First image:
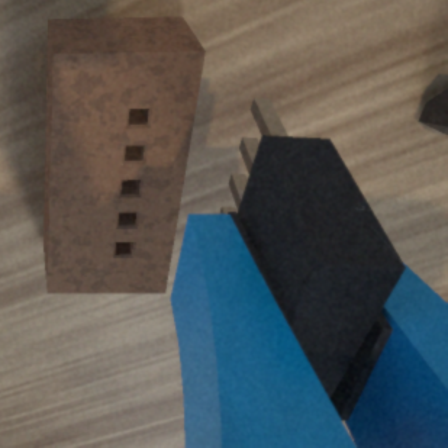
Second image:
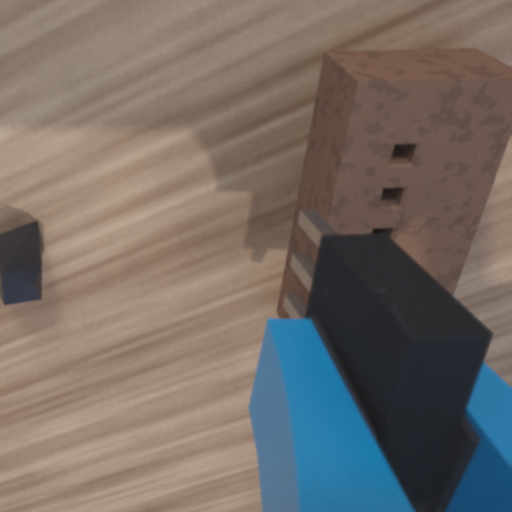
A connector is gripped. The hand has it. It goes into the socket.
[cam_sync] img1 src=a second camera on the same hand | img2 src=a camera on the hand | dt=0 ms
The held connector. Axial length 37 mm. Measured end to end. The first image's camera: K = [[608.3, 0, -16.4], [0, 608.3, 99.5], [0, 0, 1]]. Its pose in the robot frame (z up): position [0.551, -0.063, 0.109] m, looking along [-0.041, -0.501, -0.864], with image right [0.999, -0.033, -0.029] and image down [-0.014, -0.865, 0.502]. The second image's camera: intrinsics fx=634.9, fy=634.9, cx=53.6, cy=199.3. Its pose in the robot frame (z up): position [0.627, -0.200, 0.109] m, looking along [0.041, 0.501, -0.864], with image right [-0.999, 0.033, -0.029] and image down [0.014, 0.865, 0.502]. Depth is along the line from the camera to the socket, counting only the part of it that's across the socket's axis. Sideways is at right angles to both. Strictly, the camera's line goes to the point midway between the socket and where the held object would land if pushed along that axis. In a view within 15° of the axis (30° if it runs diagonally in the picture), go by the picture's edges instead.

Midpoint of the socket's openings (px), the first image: (131, 188)
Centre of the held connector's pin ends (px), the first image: (237, 178)
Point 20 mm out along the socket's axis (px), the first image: (153, 265)
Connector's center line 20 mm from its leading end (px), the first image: (269, 269)
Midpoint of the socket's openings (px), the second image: (381, 238)
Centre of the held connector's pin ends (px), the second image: (291, 299)
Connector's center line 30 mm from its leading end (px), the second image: (379, 433)
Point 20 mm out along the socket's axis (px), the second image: (439, 314)
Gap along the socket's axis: 7.1 mm
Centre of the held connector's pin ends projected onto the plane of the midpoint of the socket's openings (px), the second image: (279, 274)
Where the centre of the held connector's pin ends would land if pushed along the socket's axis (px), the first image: (224, 155)
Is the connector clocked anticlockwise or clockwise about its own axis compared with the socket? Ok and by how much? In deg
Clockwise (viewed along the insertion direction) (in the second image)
Clockwise, 2°
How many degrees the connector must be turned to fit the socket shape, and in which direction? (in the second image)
2° counterclockwise
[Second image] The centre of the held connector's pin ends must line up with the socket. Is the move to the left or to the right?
Right
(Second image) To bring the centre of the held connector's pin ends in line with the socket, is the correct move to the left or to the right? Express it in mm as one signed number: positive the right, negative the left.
18.0
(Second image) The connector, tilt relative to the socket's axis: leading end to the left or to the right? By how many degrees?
Left, 6°
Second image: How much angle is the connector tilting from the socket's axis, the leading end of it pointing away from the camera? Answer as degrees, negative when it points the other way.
1
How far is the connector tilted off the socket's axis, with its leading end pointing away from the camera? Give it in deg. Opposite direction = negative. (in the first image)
-2
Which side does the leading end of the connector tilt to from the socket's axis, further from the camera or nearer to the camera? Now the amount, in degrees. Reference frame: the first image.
Nearer, 2°
